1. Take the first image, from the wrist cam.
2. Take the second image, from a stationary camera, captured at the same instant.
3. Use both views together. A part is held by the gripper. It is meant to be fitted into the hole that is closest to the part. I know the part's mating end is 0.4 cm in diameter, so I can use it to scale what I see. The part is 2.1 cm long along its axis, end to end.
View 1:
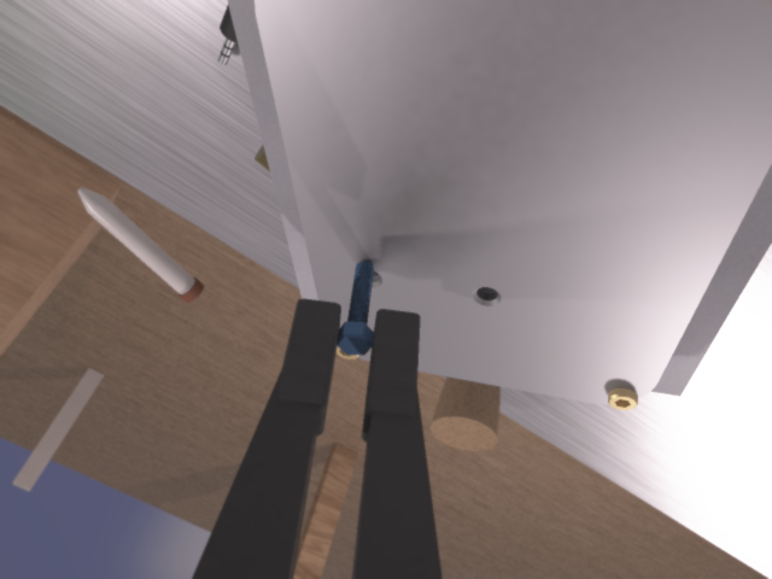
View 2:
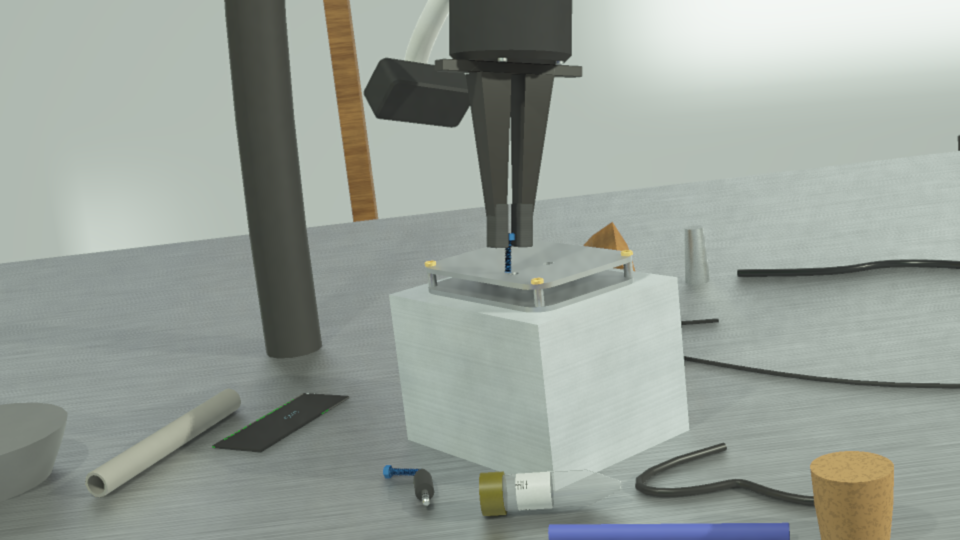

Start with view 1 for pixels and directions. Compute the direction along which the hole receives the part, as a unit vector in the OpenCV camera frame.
[0.25, -0.74, 0.62]

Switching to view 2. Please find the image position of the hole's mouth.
(513,273)

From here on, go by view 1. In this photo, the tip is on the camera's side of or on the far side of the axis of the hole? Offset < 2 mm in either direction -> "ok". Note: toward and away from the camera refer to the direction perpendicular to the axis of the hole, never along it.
camera's side

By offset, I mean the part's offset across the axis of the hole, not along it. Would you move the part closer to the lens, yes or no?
No

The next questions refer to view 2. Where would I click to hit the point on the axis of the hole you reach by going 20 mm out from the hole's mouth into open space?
(509,237)

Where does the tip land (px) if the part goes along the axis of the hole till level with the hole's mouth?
(508,273)

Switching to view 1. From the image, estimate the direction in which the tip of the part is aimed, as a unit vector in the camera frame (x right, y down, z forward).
[0.07, -0.73, 0.68]

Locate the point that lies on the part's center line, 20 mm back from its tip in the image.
(354,343)

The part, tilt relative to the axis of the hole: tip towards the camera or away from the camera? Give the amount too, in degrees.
away, 5°

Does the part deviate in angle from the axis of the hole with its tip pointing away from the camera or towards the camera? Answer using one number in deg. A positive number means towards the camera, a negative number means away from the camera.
-5

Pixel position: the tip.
(364,267)

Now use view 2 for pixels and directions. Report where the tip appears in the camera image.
(508,272)

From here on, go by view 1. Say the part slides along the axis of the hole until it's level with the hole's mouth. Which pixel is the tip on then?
(365,265)

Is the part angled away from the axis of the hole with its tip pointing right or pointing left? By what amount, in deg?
left, 9°

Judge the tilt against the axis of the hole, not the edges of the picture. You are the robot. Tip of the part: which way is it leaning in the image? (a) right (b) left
b

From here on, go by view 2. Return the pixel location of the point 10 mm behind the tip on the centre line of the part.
(508,253)

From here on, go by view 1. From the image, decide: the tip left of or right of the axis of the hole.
left

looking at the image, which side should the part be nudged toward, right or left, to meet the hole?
right

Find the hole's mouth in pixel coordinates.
(368,278)

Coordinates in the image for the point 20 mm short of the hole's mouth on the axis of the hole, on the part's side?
(341,353)

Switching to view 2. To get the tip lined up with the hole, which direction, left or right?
right

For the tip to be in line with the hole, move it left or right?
right
